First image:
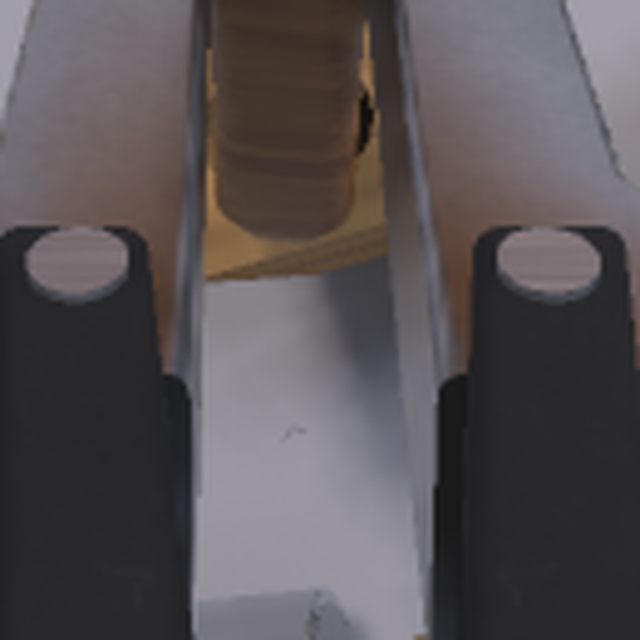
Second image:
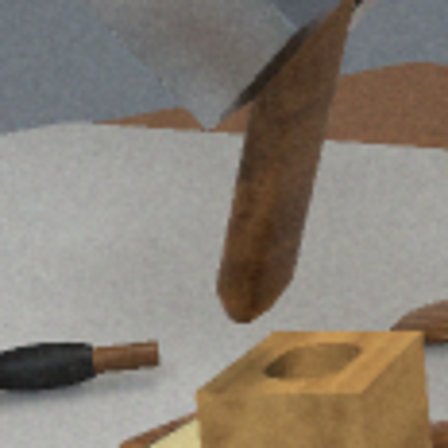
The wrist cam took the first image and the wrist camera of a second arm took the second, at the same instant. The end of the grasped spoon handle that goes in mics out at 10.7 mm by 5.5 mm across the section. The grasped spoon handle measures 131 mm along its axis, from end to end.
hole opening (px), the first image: (286, 125)
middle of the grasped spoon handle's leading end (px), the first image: (283, 221)
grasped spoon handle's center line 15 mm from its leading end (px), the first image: (285, 121)
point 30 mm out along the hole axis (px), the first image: (190, 106)
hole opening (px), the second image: (313, 360)
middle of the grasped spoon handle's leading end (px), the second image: (249, 308)
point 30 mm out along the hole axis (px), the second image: (288, 95)
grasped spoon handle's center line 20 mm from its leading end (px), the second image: (278, 167)
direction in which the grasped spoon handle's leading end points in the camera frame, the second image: [-0.21, 0.77, 0.60]
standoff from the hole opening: 5.9 mm
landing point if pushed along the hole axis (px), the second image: (254, 358)
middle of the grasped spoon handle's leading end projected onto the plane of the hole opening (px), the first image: (299, 222)
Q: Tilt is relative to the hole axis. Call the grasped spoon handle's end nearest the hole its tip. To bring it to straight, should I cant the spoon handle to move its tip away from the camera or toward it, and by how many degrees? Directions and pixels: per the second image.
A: Tip toward the camera, 27.6°
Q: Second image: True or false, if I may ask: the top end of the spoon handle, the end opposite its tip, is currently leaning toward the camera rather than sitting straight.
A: True
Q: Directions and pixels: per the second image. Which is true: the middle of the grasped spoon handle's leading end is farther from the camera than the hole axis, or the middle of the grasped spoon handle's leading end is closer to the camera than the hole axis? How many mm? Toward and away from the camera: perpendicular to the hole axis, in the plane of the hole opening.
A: 3.7 mm farther
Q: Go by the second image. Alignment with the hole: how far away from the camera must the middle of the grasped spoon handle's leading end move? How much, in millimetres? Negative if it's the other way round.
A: -3.7
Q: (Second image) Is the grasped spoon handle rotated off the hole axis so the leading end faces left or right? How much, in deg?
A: 14.0° left
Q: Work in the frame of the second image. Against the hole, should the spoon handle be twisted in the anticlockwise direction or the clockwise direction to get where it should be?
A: anticlockwise
